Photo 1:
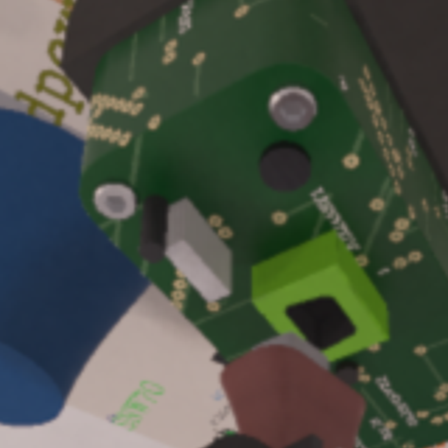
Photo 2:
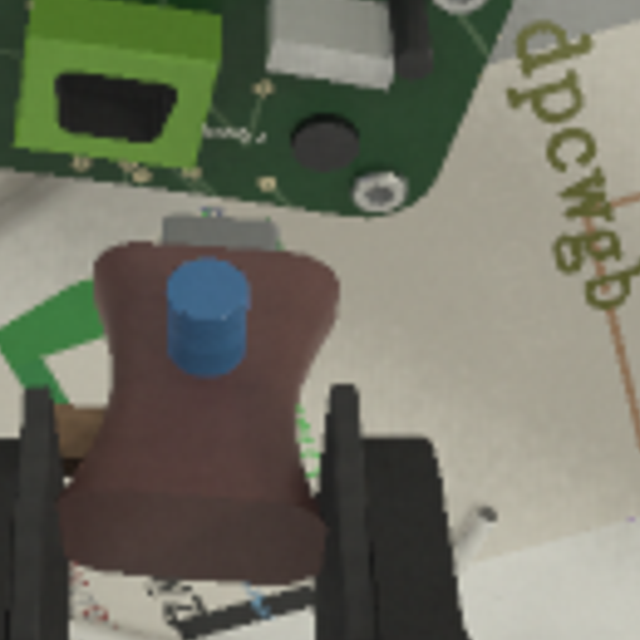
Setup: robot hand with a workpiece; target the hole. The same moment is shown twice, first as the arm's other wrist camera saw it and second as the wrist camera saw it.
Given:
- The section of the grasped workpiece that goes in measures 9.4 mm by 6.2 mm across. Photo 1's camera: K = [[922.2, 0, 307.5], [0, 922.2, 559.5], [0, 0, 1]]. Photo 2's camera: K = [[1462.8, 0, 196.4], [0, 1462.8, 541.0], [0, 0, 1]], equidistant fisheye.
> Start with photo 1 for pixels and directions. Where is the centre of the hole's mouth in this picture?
(322, 322)

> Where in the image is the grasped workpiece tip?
(292, 354)

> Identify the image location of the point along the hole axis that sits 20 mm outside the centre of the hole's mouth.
(327, 438)

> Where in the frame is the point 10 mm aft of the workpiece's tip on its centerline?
(296, 422)

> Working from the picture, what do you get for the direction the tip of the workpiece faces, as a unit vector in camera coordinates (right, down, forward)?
[-0.06, -0.90, 0.43]

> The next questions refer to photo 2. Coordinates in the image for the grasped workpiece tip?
(221, 242)

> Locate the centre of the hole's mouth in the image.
(112, 108)

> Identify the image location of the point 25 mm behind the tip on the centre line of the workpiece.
(193, 499)

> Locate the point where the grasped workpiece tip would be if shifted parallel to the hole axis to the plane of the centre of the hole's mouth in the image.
(223, 128)

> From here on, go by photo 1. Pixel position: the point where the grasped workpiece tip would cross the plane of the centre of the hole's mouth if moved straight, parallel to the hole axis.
(290, 275)

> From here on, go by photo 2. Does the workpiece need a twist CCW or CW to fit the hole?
It needs a 10.1° twist CW.

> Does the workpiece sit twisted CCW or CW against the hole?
It sits twisted 10.1° CCW.

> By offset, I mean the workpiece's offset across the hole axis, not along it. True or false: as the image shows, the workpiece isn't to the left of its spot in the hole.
True

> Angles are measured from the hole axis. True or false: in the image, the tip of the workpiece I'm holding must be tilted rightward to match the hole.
False

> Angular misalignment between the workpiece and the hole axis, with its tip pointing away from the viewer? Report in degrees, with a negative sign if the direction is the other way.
0.5

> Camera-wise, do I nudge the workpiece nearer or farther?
nearer

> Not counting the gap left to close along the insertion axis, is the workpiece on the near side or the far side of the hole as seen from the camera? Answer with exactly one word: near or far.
far

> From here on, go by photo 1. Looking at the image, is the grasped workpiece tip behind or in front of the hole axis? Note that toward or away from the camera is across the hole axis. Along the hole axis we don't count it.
In front

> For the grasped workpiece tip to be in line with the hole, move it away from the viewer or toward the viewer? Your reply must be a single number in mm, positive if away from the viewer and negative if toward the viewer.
8.9
